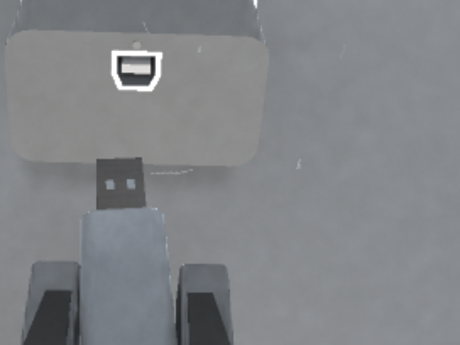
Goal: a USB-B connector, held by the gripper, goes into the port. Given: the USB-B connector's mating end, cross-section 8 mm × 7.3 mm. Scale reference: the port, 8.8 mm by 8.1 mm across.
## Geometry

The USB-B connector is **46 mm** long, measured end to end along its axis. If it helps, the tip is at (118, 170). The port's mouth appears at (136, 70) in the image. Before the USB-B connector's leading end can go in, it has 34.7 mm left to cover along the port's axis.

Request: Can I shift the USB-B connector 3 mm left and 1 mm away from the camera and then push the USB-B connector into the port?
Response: Not yet. That move goes the wrong way. Tilt the USB-B connector's tail end 5° left and 11° towards the camera, pivoting on its tip. Move the USB-B connector 3 mm right and 1 mm away from the camera. Then slide it straight in.
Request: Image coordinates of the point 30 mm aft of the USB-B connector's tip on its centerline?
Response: (127, 339)
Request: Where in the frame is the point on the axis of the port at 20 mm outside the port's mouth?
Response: (134, 126)
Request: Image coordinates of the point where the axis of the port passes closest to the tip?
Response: (132, 176)
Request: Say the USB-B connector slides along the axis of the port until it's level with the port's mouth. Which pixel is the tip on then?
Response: (125, 65)
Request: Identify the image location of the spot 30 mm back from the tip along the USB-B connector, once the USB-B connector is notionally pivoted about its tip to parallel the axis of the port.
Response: (109, 314)
